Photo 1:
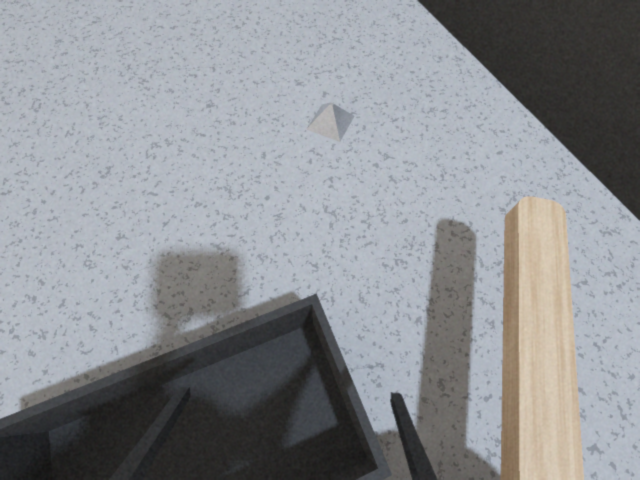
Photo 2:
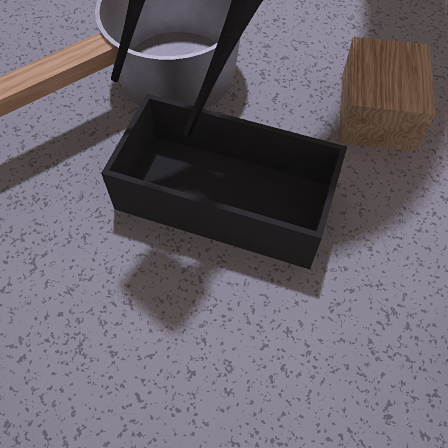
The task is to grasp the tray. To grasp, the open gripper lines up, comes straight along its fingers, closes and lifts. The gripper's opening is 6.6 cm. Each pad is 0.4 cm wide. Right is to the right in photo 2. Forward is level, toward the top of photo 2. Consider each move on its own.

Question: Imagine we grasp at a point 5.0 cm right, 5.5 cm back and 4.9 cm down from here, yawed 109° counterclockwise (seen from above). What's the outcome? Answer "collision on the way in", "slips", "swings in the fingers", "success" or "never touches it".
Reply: success

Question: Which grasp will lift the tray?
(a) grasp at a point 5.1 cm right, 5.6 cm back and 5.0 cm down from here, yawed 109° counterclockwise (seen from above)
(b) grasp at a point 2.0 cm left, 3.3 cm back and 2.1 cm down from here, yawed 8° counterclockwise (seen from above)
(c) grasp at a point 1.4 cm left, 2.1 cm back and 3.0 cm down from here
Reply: (a)

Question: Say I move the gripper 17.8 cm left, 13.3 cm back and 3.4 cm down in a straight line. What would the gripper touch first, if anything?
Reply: Nothing
